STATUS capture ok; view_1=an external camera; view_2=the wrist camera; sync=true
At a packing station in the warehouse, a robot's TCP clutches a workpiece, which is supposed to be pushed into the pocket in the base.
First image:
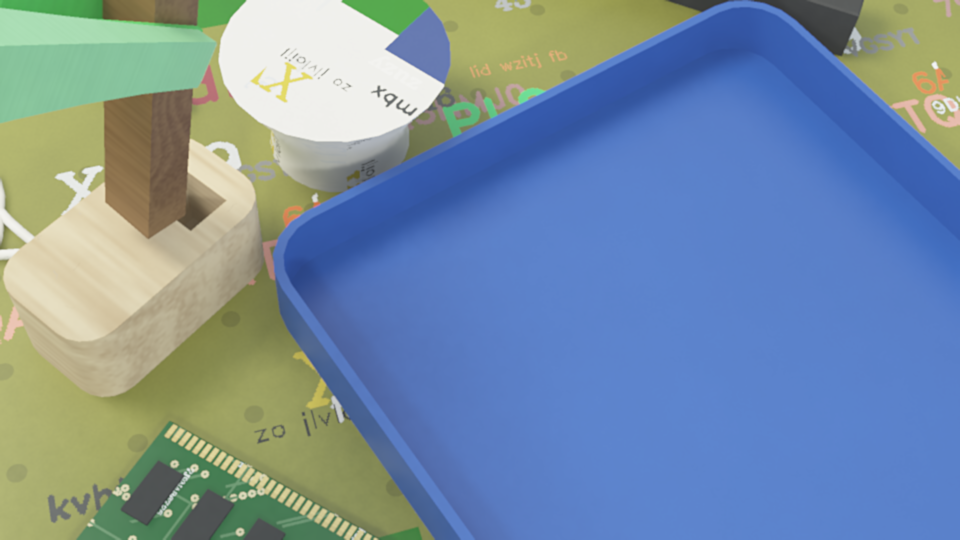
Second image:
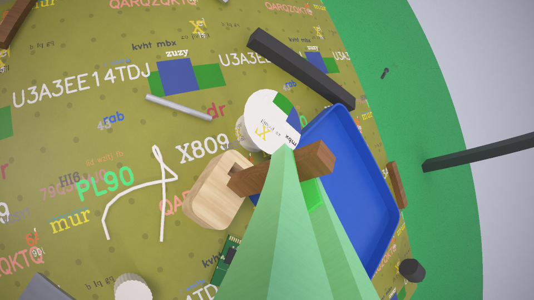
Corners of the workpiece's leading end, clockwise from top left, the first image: [104, 202], [142, 179], [185, 215], [148, 239]
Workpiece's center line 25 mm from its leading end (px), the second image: [259, 178]
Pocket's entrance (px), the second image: [238, 174]
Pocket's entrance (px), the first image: [186, 198]
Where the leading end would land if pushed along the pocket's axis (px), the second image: [231, 186]
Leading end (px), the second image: [236, 185]
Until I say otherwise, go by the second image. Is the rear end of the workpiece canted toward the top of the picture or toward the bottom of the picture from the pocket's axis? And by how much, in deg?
3.0 deg up
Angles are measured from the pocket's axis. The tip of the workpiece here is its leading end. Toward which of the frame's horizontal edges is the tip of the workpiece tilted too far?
Toward the bottom edge
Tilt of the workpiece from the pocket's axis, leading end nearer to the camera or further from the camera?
Nearer
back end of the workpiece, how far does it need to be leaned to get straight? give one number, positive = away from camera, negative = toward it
-10.1°
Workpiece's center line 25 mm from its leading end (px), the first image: [147, 135]
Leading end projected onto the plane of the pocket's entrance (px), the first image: [151, 229]
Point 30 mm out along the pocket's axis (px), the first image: [168, 118]
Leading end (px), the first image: [145, 208]
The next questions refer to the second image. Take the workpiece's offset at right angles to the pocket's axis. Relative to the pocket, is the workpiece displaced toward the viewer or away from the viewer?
Toward the viewer
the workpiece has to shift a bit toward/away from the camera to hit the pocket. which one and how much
away, 8.8 mm
